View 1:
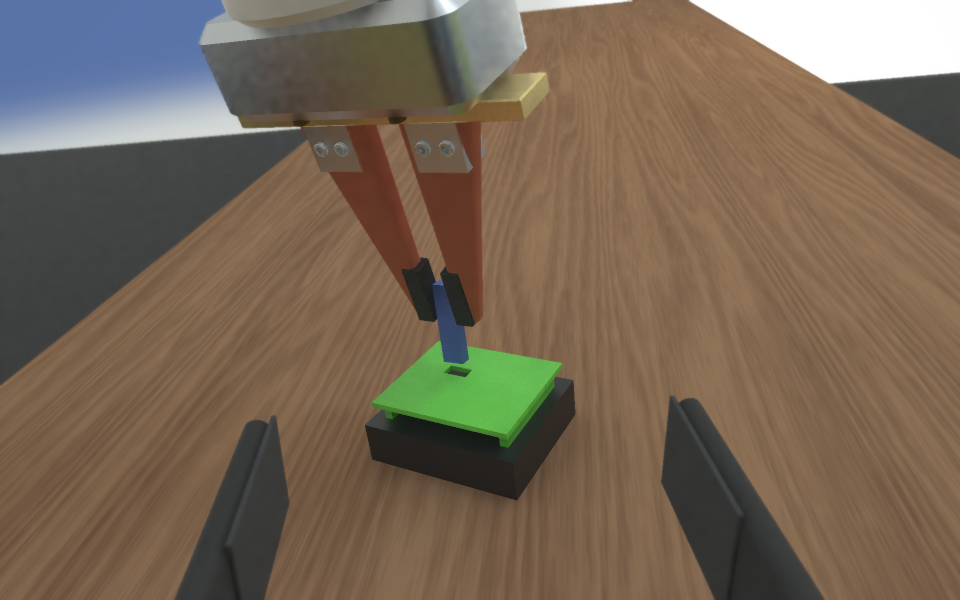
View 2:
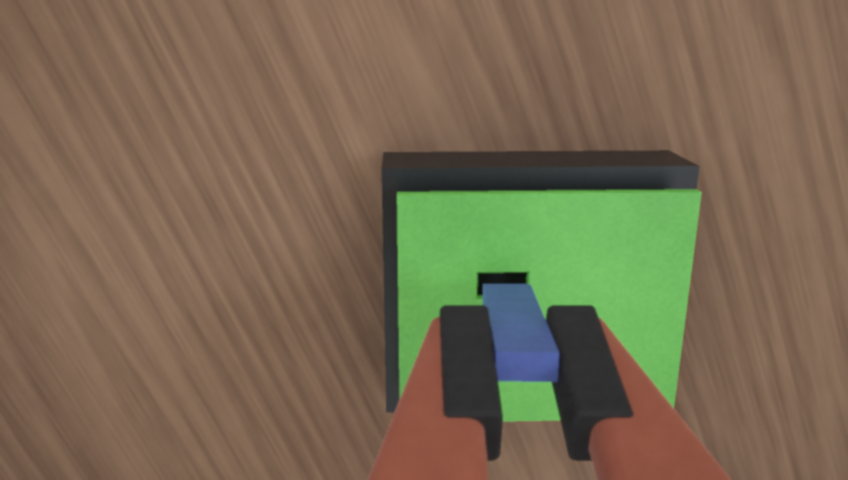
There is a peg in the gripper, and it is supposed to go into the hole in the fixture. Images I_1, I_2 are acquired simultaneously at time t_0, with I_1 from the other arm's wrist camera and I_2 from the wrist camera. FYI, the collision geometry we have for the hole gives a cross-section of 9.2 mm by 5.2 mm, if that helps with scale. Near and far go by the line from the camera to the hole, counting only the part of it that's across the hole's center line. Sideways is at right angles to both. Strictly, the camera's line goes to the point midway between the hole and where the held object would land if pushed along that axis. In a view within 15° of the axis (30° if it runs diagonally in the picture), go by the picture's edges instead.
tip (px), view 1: (456, 360)
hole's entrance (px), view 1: (457, 371)
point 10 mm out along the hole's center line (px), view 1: (454, 347)
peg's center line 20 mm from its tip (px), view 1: (448, 309)
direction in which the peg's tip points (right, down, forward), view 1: [0.12, 0.93, 0.35]
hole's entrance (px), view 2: (502, 286)
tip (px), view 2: (506, 295)
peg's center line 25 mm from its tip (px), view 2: (522, 352)
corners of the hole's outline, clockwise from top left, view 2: (477, 273), (529, 272), (527, 299), (477, 299)
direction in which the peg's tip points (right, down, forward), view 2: [0.02, -0.24, 0.97]
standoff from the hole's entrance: 4.5 mm
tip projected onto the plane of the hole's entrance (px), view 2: (502, 286)
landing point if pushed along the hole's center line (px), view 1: (457, 370)

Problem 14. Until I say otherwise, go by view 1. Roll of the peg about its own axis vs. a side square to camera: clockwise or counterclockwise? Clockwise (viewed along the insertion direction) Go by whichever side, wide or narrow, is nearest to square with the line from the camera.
clockwise

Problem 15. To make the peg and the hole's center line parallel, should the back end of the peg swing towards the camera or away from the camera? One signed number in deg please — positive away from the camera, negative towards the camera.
-5.7

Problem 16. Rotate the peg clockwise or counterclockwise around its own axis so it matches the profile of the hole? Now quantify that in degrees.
0.0 degrees
